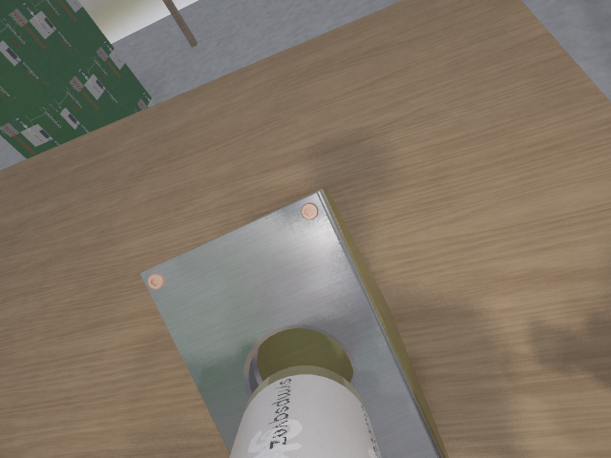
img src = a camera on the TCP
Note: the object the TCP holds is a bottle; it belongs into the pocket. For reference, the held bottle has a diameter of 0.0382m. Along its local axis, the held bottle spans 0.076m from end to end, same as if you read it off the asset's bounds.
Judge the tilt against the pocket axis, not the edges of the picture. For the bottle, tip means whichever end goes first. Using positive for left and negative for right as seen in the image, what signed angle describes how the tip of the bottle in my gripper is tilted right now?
5°
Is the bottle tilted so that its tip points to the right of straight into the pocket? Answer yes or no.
no
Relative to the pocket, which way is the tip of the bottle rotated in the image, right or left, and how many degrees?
Left, 5 degrees
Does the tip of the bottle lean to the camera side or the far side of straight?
It leans to the far side, by 7°.
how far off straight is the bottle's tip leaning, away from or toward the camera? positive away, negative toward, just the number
+7°
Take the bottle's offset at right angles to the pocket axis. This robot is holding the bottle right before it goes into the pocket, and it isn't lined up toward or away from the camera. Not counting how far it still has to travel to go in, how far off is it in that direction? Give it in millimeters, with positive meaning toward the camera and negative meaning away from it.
+6.4 mm
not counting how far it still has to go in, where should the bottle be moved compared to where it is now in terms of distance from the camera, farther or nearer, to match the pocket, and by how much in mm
farther, 6.4 mm
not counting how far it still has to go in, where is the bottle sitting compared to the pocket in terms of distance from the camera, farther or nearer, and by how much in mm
nearer, 6.4 mm
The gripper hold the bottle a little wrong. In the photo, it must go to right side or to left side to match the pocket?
Left side
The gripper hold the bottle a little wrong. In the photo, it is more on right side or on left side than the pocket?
Right side
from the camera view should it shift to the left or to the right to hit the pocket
to the left
